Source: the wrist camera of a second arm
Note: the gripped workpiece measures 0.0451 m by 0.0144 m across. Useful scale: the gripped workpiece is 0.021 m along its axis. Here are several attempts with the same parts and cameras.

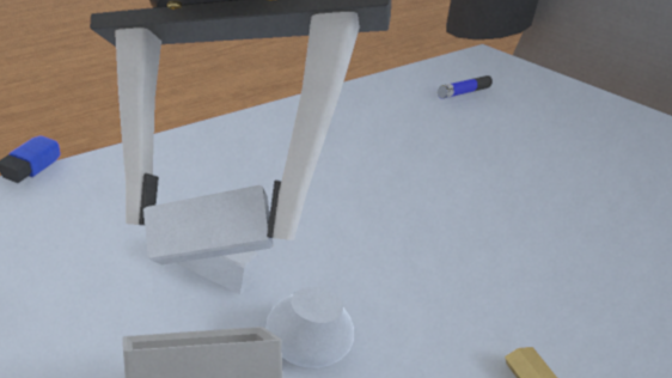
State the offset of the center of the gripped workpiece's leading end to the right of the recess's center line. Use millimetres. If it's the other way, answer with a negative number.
6.6
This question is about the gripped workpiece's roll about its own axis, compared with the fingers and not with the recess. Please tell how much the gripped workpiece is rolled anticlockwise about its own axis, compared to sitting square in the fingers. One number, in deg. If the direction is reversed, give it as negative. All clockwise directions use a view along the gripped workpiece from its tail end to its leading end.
2.6
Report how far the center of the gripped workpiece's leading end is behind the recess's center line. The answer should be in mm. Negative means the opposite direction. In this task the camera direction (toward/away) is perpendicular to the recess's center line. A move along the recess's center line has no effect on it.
2.0
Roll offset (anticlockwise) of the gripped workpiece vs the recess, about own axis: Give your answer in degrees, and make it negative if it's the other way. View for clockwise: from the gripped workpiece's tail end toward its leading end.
-21.6

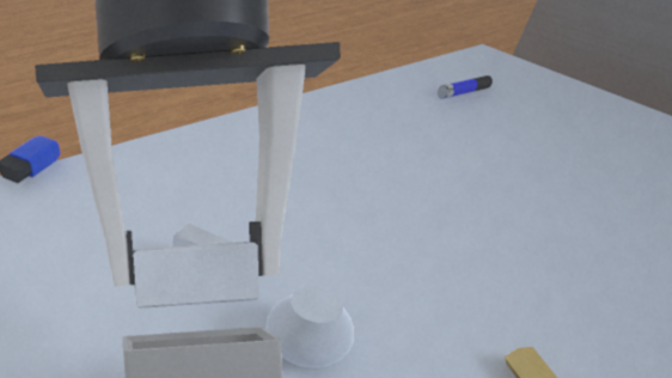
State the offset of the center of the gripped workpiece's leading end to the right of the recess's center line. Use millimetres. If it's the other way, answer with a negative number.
0.0
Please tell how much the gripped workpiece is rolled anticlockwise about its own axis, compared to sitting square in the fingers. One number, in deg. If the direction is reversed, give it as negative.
0.0
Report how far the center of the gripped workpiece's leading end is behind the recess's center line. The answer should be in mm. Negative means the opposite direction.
0.0
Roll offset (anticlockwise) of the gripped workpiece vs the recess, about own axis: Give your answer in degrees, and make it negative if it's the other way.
0.0

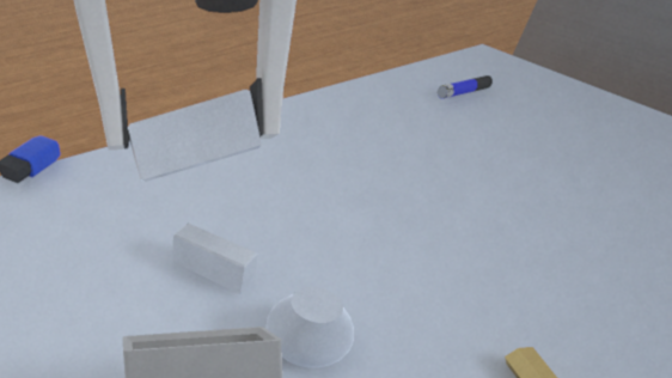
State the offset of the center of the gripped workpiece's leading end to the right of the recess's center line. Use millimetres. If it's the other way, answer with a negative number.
4.0
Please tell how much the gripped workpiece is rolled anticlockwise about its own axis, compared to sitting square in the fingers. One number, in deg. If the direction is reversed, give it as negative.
0.6
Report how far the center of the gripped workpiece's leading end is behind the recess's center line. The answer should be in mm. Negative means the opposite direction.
6.4
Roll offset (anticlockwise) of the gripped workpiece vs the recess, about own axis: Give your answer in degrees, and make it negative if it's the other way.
0.0

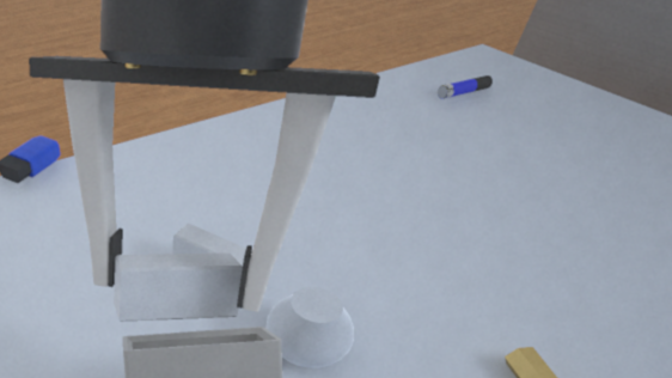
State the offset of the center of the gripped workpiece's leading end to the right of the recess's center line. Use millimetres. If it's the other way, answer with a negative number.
-8.2
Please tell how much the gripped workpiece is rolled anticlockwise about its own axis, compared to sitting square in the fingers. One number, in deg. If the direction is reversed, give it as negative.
25.5
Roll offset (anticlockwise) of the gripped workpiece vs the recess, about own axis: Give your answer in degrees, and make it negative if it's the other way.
8.1

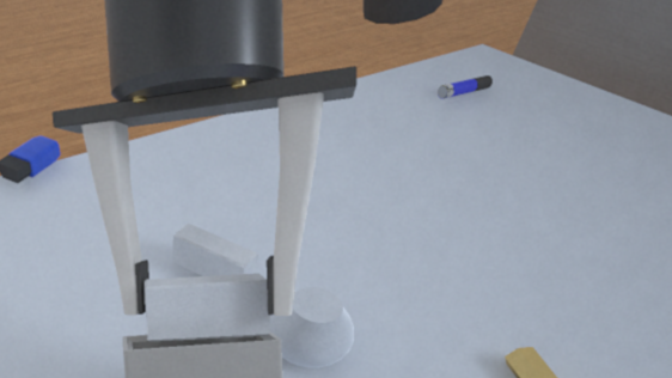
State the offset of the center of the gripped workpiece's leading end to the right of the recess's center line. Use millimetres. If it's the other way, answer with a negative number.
3.4
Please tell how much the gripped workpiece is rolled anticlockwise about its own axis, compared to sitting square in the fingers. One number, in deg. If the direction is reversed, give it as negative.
19.5
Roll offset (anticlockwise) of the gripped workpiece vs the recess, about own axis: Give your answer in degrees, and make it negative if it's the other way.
-1.4

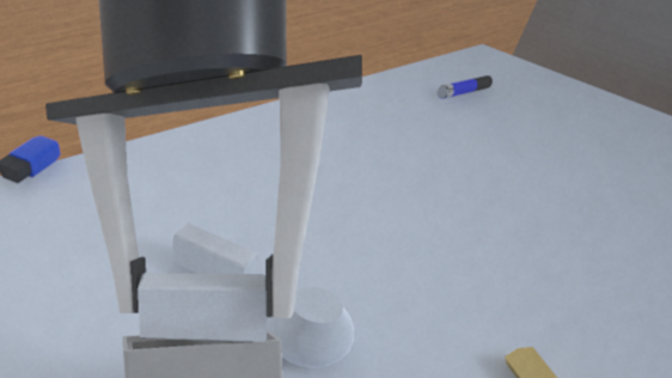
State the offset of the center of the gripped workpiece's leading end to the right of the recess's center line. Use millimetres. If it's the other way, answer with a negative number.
1.9
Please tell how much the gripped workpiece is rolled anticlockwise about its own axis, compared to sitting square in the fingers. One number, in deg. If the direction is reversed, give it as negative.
13.6
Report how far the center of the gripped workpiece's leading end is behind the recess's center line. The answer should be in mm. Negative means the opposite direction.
-5.1
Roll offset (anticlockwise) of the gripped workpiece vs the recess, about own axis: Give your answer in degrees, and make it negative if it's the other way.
-9.9

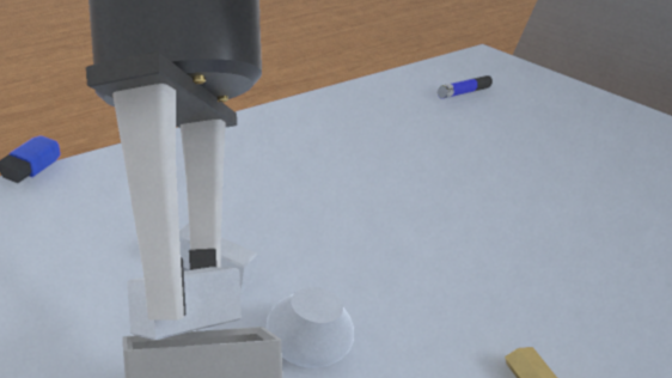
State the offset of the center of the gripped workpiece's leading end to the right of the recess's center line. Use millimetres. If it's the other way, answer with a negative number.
-3.3
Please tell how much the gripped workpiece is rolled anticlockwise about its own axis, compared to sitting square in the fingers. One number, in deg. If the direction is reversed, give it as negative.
-29.7
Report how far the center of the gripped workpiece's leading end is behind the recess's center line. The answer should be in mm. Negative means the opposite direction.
1.2
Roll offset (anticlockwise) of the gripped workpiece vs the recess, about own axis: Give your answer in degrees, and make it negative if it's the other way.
36.4

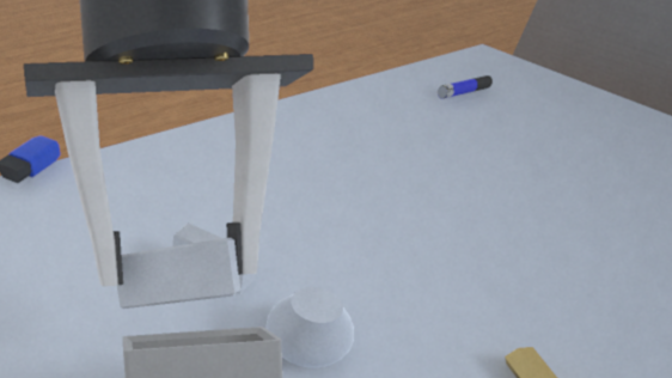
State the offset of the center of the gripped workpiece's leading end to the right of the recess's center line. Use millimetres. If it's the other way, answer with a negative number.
-5.8
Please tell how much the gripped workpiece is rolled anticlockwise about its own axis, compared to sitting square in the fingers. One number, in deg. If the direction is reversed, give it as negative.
-29.2
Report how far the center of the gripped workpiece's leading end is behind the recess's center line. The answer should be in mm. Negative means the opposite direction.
3.8
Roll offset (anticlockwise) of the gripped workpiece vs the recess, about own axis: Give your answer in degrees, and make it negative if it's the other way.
-21.2
